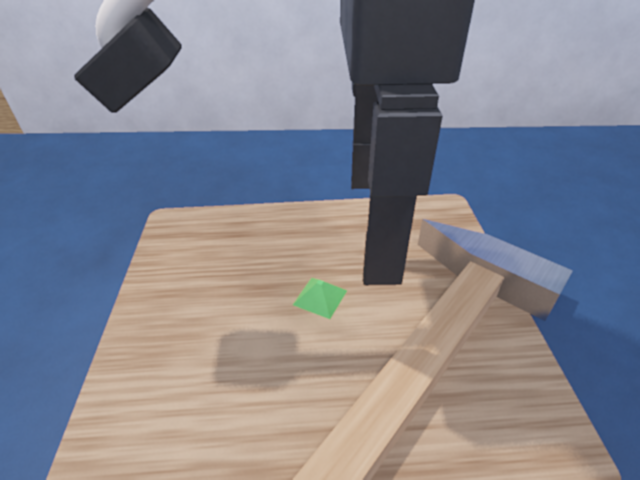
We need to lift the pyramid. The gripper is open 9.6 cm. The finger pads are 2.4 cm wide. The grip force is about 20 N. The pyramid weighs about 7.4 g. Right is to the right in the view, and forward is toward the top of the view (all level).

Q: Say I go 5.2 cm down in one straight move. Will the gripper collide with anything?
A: No.
